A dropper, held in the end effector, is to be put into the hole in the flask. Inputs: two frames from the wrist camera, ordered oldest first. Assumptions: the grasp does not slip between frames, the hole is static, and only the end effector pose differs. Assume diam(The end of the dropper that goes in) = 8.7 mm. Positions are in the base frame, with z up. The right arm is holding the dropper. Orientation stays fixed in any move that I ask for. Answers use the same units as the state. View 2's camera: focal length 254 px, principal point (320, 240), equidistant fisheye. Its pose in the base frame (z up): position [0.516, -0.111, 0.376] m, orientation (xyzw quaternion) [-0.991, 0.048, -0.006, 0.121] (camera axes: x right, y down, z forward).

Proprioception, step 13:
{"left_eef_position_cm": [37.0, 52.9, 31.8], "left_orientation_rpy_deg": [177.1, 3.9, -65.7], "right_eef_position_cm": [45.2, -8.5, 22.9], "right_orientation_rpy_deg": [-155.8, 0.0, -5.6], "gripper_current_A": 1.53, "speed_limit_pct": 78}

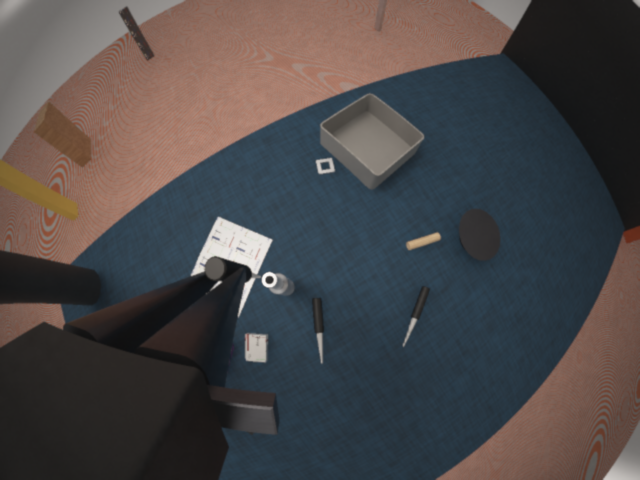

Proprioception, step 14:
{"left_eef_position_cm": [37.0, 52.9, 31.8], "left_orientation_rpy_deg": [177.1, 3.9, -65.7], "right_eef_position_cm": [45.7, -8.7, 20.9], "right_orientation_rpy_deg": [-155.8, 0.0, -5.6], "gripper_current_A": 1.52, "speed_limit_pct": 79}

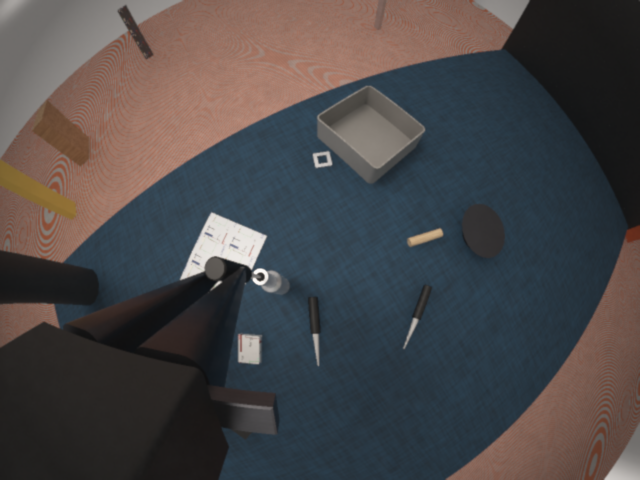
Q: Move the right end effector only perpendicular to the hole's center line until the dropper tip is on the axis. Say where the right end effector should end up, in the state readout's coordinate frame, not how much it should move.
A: [45.7, -8.7, 20.9]
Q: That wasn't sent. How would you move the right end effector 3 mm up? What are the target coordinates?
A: [45.7, -8.7, 21.2]
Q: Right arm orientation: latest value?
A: [-155.8, 0.0, -5.6]
